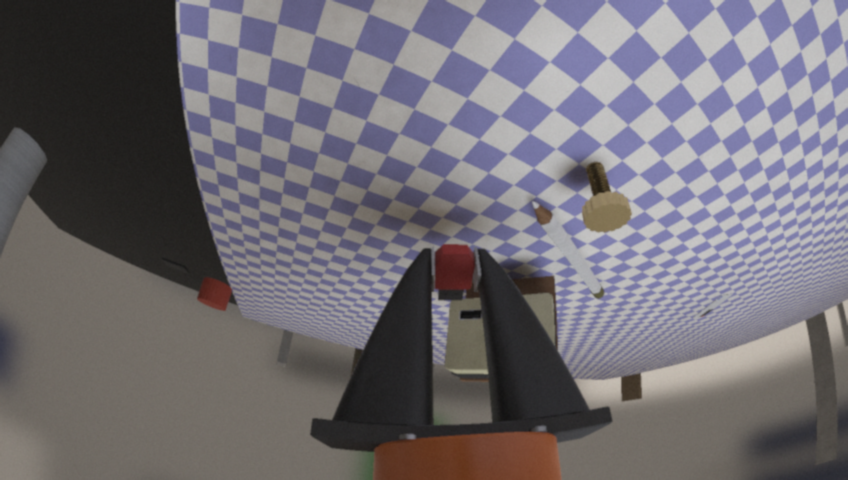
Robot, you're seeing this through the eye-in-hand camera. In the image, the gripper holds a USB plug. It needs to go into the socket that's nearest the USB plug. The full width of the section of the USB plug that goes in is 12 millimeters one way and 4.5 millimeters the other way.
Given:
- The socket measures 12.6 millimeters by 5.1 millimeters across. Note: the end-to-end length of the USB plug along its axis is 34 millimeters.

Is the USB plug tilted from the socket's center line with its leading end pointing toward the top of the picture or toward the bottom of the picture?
Down
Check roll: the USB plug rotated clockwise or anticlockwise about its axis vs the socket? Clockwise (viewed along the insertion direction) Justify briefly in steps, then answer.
Across its leading end, its midline runs from (437, 296) to (462, 296)
Matched to the socket, that would run from (437, 295) to (462, 298)
So it's rolled about 9° anticlockwise
Answer: Anticlockwise
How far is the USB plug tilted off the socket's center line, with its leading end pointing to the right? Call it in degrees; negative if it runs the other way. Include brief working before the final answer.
Leading end at (449, 296)
30 mm back along its center line: (454, 256)
If it were straight, that would be at (426, 271)
The difference has a component of 26.4 px to the right
At about 2.29 px/mm, that's 26.4 / 2.29 = 11.5 mm
Its back end leans asin(11.5 / 30) = 23° that way, so its leading end points to the left
Answer: -23
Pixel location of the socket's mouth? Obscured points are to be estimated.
(470, 314)
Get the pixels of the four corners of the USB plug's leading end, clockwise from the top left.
(437, 293), (461, 293), (462, 300), (437, 300)
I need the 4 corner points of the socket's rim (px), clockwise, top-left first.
(460, 310), (481, 309), (481, 318), (459, 319)
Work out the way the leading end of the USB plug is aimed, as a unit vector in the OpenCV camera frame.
[-0.01, 0.70, 0.71]
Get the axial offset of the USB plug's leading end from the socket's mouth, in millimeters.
29.7
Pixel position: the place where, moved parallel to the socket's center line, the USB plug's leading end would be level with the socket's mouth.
(466, 314)
